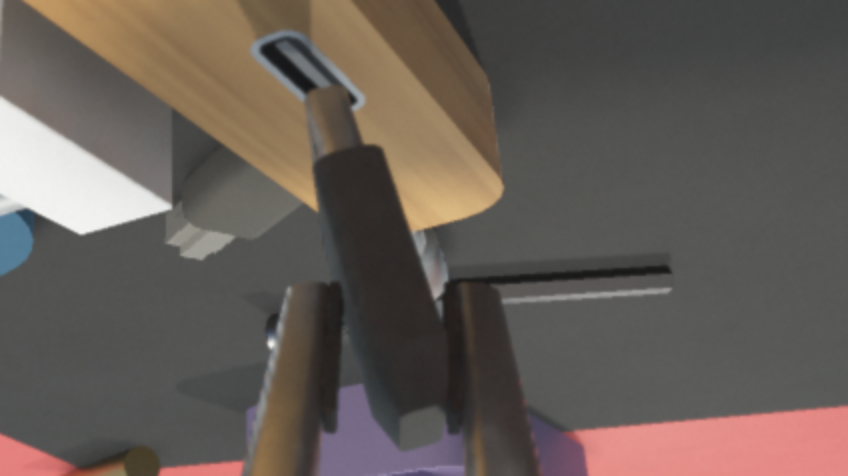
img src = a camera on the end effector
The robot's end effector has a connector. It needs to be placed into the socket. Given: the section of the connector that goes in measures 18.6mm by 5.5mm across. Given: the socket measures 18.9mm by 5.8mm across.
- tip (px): (328, 130)
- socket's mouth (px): (310, 76)
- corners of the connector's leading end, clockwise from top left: (301, 90), (345, 80), (351, 165), (313, 174)
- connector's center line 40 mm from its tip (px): (417, 413)
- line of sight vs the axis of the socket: 56°
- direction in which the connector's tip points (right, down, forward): [-0.27, -0.87, 0.40]
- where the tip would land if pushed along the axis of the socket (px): (325, 79)
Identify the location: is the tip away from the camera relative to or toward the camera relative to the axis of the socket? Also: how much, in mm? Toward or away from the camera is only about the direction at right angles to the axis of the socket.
away, 0.8 mm
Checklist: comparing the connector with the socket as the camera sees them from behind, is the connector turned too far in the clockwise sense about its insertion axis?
Yes
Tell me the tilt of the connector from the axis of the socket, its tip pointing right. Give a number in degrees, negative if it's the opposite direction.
-11
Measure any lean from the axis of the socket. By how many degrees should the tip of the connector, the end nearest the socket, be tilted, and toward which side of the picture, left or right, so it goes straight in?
11° to the right
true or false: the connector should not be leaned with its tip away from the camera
true
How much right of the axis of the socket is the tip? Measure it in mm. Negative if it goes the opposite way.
1.8
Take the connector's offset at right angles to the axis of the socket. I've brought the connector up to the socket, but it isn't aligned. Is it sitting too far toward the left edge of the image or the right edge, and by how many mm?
The right edge, 1.8 mm
